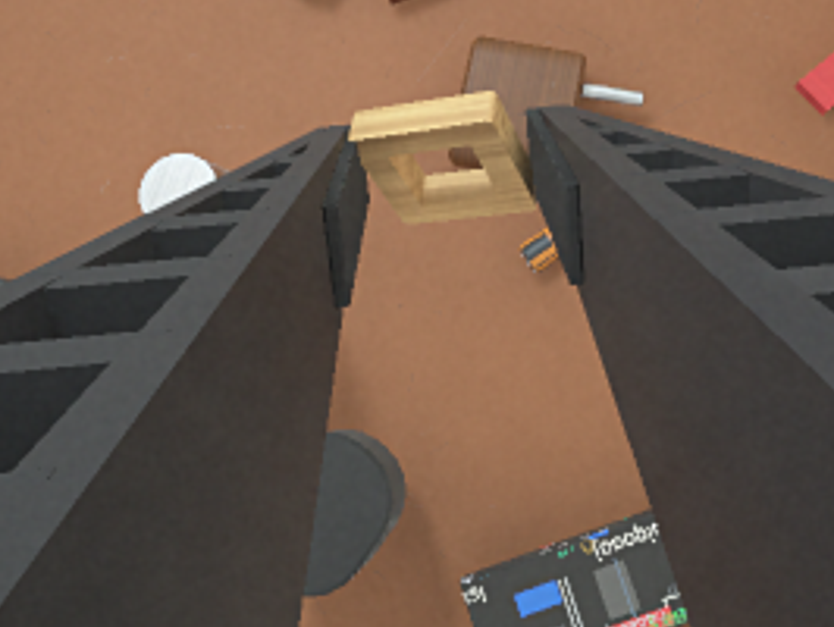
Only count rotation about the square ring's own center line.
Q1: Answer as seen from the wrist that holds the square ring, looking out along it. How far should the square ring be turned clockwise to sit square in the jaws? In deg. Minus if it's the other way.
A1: 18
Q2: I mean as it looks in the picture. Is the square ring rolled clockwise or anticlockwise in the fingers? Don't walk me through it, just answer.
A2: anticlockwise
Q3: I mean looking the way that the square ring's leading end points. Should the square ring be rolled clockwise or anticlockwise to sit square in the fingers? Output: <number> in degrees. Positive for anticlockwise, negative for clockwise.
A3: -18
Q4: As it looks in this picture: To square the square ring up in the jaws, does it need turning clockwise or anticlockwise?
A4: clockwise
